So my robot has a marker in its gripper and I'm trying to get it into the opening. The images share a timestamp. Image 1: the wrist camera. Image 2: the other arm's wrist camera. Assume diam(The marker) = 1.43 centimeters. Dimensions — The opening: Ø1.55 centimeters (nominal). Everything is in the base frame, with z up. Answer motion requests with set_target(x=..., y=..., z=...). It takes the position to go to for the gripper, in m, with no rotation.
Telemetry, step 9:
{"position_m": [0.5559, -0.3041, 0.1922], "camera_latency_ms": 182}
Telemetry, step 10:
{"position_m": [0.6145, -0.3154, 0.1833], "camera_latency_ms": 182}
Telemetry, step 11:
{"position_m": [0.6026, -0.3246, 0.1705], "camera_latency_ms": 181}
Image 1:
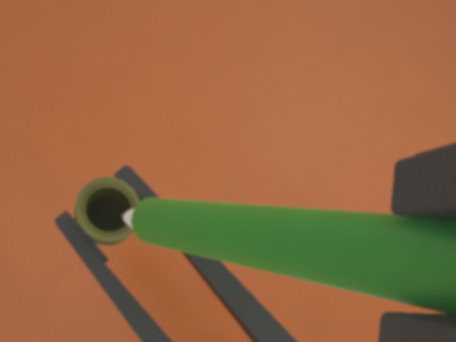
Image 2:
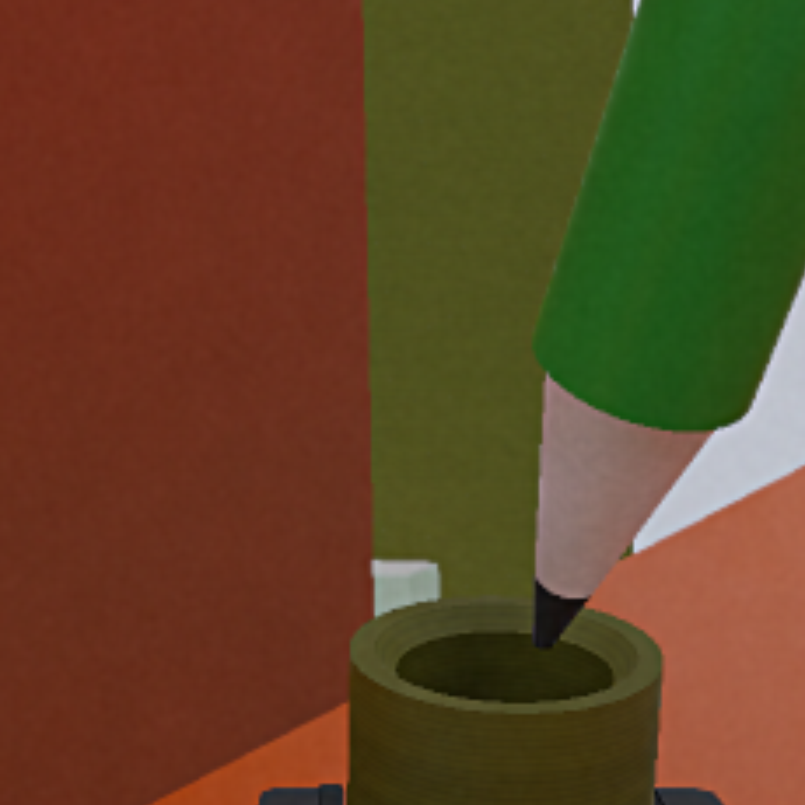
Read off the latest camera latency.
181 ms
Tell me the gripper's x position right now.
0.6026 m
